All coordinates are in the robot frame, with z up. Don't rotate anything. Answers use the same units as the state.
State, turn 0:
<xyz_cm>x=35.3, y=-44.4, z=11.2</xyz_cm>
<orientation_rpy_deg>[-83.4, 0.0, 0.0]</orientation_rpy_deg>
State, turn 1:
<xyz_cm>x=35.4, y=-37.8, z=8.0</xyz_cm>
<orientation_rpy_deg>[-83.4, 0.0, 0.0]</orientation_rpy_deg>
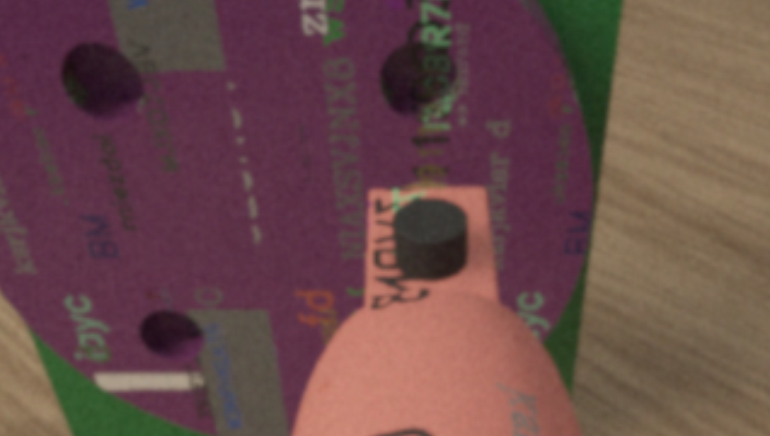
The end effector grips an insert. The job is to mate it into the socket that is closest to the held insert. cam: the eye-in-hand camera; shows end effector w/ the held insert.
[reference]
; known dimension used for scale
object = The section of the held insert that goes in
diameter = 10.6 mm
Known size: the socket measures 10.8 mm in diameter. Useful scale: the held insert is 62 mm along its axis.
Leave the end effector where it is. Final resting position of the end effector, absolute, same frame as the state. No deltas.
x=35.4, y=-37.8, z=8.0
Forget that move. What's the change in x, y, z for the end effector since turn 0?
x=0.1, y=6.6, z=-3.2
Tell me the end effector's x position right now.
35.4 cm
